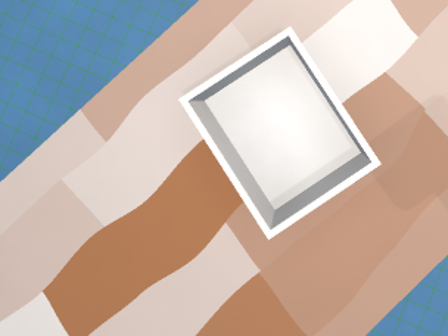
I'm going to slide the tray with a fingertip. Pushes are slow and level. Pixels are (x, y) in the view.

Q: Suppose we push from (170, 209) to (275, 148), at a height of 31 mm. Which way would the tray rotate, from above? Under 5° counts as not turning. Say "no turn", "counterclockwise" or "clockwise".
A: counterclockwise
